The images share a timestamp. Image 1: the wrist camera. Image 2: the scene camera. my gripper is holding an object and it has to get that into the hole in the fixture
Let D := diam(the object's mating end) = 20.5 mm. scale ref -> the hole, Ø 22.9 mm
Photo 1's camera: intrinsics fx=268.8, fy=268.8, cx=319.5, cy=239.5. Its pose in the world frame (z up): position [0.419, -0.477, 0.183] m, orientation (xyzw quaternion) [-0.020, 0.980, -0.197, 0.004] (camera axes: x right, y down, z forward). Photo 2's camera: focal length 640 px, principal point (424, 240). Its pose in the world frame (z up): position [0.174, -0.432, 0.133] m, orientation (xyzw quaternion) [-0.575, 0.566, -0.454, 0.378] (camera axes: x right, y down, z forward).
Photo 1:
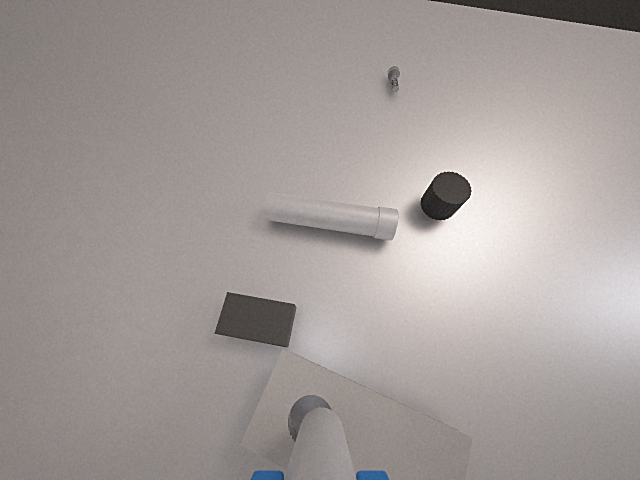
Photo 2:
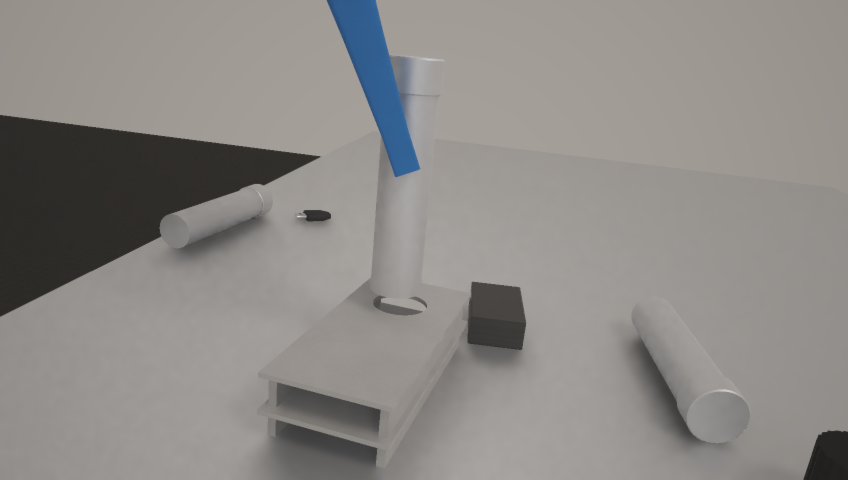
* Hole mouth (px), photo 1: (310, 421)
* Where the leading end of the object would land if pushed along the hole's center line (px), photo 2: (393, 308)
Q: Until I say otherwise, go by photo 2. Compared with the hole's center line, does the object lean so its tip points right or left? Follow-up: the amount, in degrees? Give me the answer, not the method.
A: 0°
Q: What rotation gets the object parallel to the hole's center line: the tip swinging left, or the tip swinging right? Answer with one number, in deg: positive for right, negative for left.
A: 0
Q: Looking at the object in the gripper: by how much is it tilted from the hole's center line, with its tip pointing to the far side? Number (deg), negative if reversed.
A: -1
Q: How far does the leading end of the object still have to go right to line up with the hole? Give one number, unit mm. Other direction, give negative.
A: 2
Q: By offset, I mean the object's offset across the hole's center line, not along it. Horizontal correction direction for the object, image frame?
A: right
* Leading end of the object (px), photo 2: (395, 288)
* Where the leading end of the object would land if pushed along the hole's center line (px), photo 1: (321, 428)
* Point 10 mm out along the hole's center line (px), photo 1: (310, 426)
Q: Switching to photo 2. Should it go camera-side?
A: No.
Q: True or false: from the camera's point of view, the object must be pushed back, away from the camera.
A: True
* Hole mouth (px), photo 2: (400, 303)
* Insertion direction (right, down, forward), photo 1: [0.00, 0.39, 0.92]
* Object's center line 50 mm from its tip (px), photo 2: (405, 168)
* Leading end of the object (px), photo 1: (321, 433)
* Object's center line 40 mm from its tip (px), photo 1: (320, 468)
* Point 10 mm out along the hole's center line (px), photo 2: (402, 281)
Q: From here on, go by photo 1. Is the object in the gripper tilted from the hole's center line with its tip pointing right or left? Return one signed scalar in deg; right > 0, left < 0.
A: 1
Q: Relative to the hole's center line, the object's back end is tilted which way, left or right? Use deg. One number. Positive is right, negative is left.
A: -1
